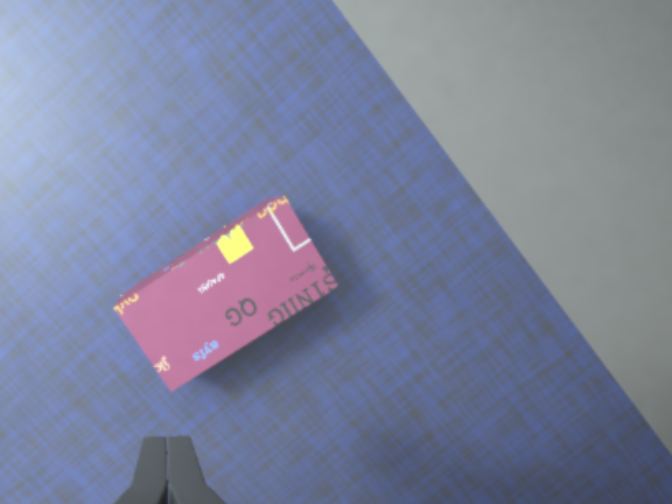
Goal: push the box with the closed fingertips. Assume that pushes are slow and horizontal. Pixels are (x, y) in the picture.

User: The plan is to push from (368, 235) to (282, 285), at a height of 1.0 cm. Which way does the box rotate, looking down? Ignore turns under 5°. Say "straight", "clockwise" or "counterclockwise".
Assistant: clockwise
